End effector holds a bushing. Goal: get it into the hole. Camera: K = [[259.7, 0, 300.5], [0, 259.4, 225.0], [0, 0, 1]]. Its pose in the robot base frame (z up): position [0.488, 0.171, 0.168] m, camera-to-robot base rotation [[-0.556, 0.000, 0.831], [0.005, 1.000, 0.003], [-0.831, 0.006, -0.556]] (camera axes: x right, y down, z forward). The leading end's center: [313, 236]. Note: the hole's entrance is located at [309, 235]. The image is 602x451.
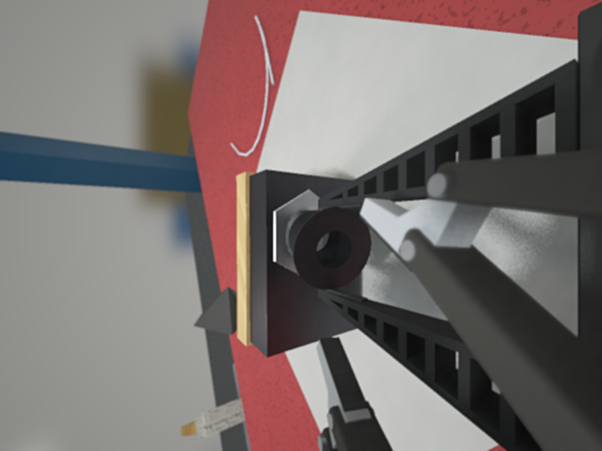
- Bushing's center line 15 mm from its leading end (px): [323, 242]
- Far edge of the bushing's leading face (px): [337, 238]
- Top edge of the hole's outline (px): [311, 209]
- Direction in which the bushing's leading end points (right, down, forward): [-0.33, -0.21, 0.92]
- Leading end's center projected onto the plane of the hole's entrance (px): [303, 235]
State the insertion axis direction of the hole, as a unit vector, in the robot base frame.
[1.00, 0.00, 0.00]
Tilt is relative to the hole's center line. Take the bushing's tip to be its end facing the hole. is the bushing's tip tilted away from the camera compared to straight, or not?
yes
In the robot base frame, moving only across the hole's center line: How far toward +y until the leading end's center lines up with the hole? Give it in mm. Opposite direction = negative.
0
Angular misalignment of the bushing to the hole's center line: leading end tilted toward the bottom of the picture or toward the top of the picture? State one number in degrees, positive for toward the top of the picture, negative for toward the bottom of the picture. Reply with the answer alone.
13
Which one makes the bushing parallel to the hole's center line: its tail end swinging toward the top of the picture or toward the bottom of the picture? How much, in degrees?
13° up
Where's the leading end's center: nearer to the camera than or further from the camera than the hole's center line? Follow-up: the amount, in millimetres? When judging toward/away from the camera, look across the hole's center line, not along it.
5 mm nearer
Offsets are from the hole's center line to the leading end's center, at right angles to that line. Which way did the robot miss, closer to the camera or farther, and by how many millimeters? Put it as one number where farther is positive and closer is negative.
-5 mm
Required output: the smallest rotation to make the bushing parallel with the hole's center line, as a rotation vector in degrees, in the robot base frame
[0, -14, 12]
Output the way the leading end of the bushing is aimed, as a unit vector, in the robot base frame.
[0.95, -0.21, -0.24]
